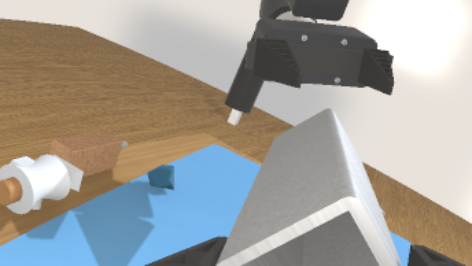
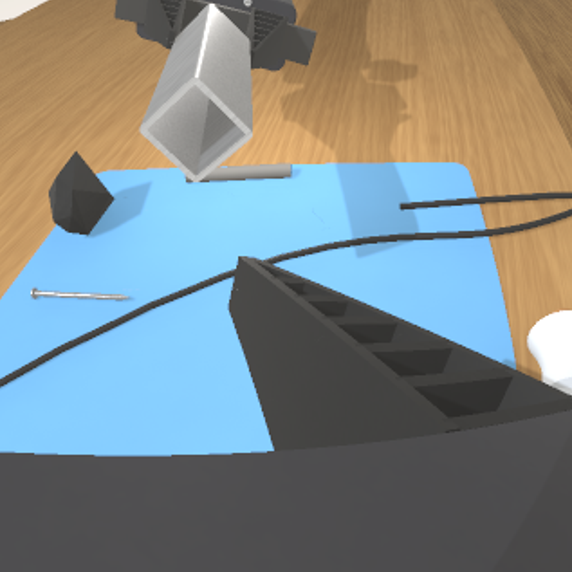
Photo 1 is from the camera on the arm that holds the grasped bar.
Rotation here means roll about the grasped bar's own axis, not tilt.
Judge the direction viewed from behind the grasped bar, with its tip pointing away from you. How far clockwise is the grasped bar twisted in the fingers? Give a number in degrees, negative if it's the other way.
-32

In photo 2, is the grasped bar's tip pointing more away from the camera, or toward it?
toward

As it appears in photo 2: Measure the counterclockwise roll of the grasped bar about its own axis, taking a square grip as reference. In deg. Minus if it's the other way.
-32
